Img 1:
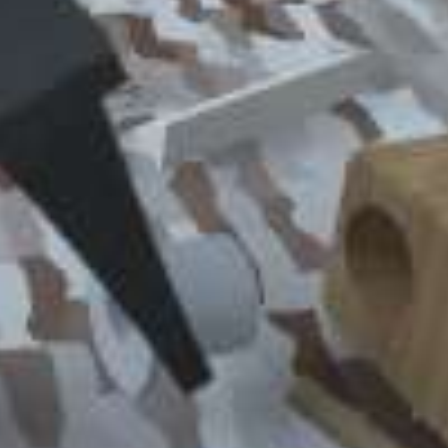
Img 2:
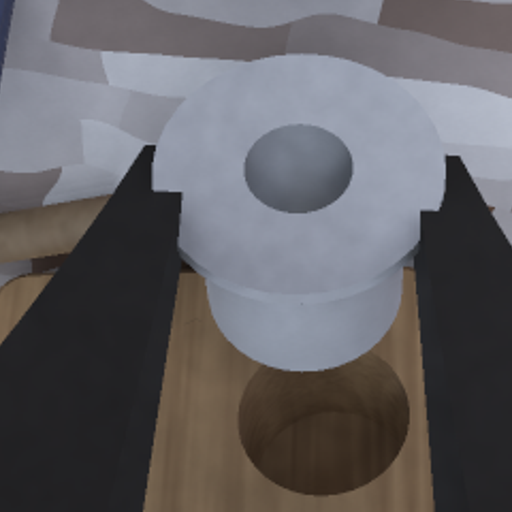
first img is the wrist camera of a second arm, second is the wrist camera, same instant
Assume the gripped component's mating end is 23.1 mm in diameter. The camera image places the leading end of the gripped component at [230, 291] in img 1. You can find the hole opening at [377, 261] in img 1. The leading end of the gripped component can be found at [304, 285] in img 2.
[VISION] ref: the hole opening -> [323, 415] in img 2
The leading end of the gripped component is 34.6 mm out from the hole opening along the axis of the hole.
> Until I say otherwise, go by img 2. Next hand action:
Tilt the gripped component's tail end 3° left, pivoting on its leading end. Then push it straight in.
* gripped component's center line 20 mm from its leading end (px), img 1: [137, 308]
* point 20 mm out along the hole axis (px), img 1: [294, 278]
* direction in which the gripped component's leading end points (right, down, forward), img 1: [0.94, -0.11, 0.32]
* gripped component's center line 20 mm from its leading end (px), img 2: [299, 189]
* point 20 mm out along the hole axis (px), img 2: [312, 344]
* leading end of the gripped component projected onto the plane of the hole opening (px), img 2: [324, 415]
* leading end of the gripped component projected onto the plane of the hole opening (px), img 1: [377, 261]
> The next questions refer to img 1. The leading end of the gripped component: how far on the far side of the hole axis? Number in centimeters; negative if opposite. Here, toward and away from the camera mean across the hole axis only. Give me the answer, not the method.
0.01
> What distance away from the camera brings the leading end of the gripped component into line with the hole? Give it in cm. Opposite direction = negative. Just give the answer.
-0.01
